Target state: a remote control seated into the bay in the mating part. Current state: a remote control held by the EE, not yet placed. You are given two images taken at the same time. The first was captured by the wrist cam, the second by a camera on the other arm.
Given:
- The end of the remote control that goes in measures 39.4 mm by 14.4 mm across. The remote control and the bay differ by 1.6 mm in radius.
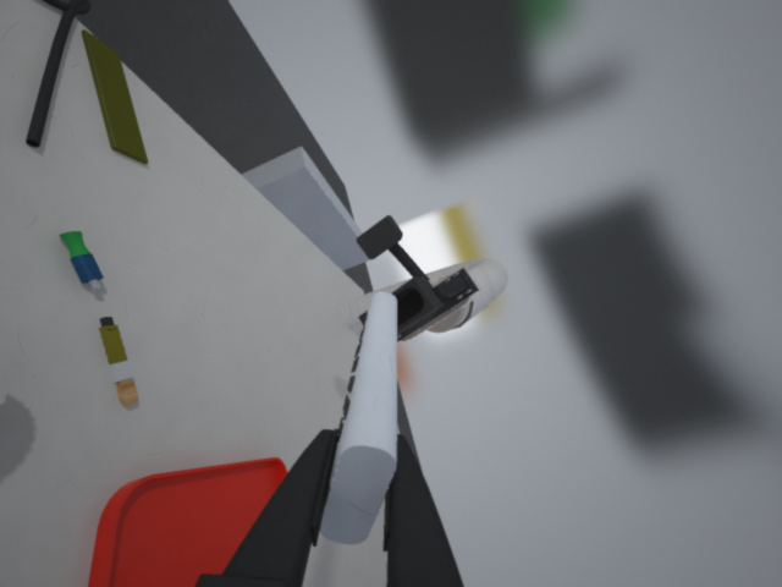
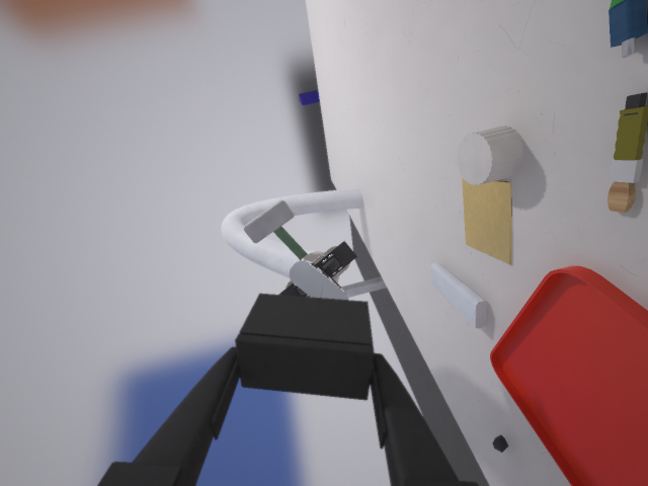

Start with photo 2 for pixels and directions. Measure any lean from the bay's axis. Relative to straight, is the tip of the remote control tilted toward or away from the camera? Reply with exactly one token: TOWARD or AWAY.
TOWARD
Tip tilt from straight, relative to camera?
29° toward the camera.
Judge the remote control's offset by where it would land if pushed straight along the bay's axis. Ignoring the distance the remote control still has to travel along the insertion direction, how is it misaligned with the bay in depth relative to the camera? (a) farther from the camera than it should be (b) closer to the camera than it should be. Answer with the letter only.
a
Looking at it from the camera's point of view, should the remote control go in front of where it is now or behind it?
front
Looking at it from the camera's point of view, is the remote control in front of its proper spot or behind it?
behind
